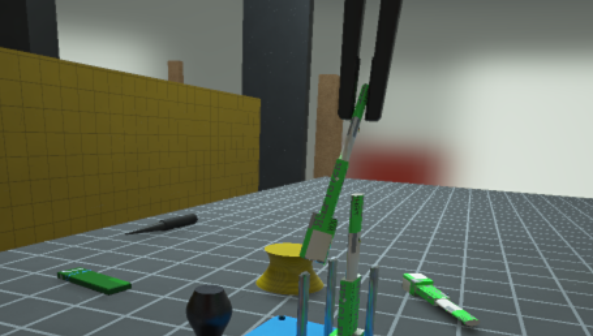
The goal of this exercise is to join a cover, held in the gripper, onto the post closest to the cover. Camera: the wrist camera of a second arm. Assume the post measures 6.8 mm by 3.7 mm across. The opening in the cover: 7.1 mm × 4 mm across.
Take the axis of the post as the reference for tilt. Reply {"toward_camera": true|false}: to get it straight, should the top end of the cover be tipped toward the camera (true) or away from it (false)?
{"toward_camera": true}
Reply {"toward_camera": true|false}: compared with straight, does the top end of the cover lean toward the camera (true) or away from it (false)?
{"toward_camera": false}
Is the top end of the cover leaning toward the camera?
No
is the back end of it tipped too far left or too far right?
right
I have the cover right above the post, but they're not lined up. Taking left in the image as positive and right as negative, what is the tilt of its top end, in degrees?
-14°
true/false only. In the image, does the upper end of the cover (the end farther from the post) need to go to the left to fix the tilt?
true
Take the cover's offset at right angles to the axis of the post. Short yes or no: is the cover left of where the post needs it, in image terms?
No
